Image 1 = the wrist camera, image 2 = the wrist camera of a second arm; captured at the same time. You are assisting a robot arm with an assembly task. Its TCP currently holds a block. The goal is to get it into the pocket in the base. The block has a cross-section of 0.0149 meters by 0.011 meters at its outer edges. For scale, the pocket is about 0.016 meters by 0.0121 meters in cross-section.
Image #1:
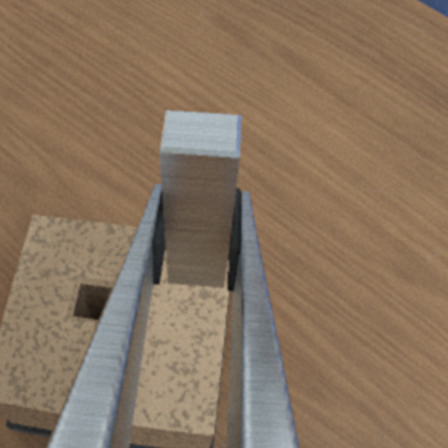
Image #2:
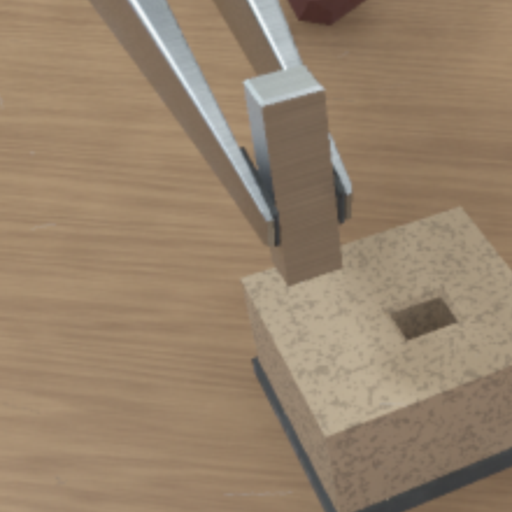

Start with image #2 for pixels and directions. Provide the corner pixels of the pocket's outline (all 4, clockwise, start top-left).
(389, 309), (440, 291), (458, 317), (406, 336)

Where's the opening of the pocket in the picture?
(423, 313)

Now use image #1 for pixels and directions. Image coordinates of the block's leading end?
(197, 269)

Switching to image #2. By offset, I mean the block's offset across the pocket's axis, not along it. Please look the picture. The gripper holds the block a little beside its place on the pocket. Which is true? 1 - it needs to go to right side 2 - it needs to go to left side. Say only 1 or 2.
1

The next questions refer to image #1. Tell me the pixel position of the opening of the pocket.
(99, 300)

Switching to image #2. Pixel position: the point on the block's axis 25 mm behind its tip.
(297, 189)

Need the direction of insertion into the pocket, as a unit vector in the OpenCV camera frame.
[0.00, 0.71, 0.70]

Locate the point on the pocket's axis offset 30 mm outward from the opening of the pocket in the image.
(417, 232)

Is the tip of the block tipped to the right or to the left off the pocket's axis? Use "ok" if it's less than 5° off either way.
ok

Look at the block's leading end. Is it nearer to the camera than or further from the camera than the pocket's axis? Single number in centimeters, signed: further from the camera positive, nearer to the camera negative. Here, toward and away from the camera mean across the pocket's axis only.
-0.95

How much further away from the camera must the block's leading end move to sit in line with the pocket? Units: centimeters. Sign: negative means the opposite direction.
0.95

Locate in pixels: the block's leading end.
(307, 267)

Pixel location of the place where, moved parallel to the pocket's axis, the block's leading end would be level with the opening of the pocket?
(321, 350)

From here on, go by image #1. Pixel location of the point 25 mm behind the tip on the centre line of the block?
(199, 217)

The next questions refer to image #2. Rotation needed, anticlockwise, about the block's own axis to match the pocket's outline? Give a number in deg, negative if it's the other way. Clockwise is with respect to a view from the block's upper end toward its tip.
-2

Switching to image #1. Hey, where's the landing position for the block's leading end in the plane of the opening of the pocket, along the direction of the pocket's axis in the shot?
(194, 313)

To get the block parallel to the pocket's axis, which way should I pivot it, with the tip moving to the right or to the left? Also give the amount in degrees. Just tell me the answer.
1° left

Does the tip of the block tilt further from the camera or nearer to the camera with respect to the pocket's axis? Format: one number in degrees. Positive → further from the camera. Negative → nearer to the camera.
-1

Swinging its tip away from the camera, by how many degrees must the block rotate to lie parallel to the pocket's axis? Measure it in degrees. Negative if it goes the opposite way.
1
